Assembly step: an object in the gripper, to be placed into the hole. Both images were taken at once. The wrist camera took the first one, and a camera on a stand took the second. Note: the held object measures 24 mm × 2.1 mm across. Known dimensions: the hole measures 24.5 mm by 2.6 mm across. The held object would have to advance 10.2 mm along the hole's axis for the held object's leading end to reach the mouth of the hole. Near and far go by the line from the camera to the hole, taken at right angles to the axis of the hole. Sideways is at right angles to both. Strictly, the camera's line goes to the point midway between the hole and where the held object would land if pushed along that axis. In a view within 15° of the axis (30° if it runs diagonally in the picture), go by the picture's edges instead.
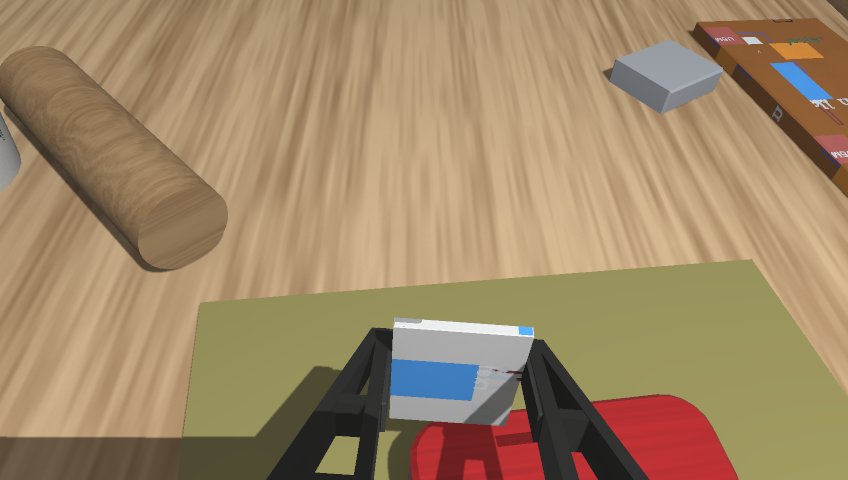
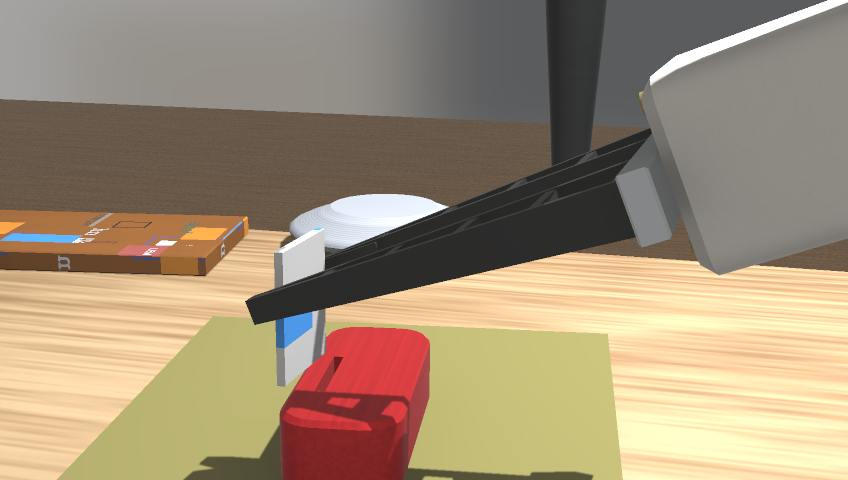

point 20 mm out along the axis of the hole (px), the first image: (570, 388)
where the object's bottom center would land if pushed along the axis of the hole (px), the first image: (443, 440)
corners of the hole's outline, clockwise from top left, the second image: (334, 356), (343, 356), (325, 391), (314, 390)
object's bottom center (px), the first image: (447, 418)
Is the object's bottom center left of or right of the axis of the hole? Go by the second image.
left
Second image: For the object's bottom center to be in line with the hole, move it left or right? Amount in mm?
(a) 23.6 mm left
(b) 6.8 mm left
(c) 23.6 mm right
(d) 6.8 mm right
d
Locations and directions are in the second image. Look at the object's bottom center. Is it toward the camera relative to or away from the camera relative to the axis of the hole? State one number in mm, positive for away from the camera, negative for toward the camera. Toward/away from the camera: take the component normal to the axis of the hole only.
-23.0
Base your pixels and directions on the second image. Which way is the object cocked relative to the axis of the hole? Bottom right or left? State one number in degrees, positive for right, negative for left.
0
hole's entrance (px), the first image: (549, 435)
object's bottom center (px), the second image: (302, 368)
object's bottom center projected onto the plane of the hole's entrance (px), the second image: (303, 408)
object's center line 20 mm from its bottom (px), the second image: (301, 288)
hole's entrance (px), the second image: (329, 373)
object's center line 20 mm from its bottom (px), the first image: (456, 365)
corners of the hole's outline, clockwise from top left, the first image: (495, 435), (599, 423), (603, 434), (497, 447)
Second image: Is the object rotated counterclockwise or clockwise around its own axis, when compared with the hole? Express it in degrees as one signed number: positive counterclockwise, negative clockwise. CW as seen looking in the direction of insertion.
-11
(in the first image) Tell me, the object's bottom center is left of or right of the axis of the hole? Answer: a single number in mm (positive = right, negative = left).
-21.7
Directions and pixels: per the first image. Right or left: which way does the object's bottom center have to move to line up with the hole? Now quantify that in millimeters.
21.7 mm right
